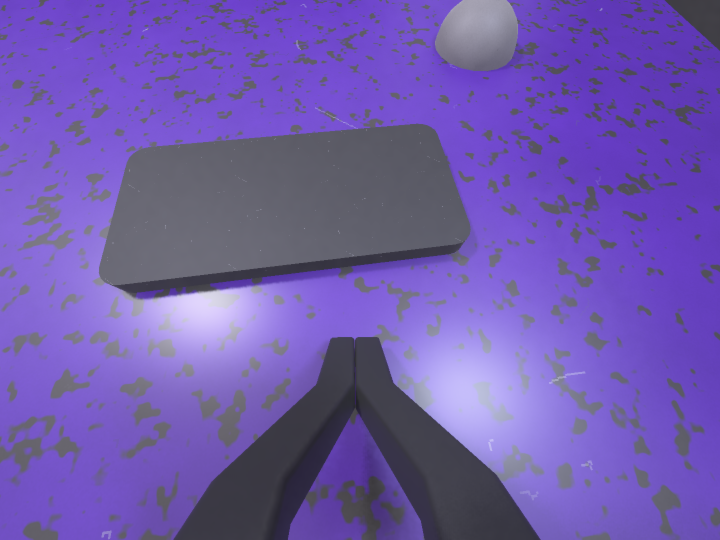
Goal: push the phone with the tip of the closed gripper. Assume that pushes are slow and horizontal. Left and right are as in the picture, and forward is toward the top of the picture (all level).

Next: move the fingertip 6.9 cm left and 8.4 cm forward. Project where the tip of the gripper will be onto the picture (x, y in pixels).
(221, 181)

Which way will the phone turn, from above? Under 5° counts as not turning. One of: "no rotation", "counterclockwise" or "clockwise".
clockwise

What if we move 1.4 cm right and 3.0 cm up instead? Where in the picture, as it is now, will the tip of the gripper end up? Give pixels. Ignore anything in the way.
(401, 334)

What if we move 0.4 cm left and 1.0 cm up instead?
(342, 345)
